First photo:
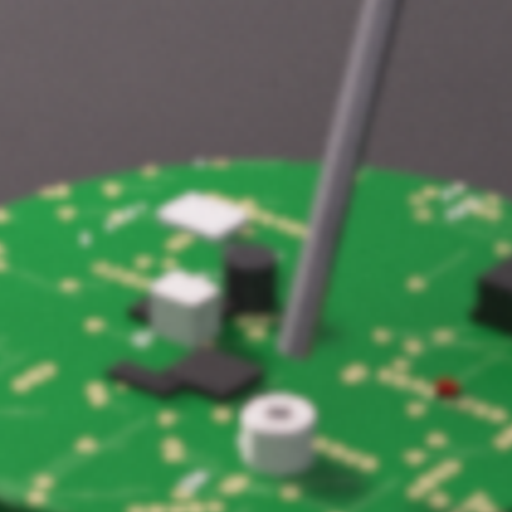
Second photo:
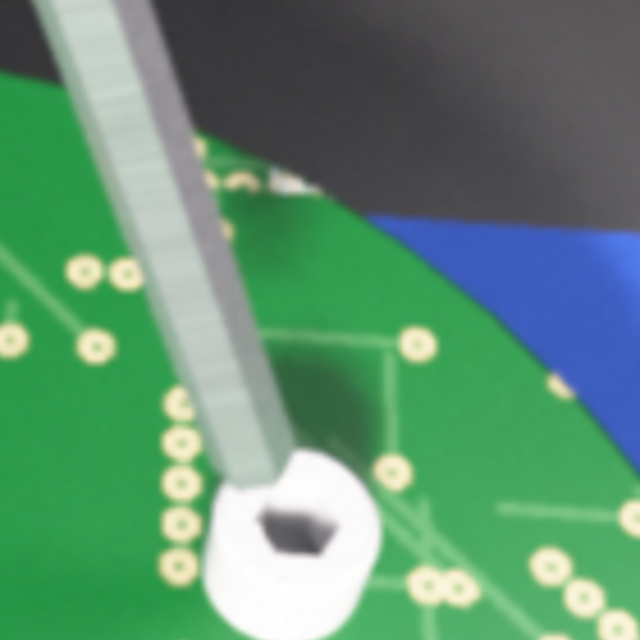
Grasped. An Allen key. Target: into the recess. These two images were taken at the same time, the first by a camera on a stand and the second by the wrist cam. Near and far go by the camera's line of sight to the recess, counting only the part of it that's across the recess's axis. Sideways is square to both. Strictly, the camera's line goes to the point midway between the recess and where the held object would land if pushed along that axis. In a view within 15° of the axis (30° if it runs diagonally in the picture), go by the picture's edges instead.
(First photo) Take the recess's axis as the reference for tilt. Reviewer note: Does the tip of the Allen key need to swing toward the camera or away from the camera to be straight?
The tip needs to swing 12° away from the camera.
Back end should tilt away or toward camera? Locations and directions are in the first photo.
toward
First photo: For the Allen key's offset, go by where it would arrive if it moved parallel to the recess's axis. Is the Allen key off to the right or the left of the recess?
It's off to the right.
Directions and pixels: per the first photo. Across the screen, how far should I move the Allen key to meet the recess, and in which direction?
1.6 mm to the left
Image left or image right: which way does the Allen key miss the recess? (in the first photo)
Image right
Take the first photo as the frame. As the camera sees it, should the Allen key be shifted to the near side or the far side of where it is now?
the near side
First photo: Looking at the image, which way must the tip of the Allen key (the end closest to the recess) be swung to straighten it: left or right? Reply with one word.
right
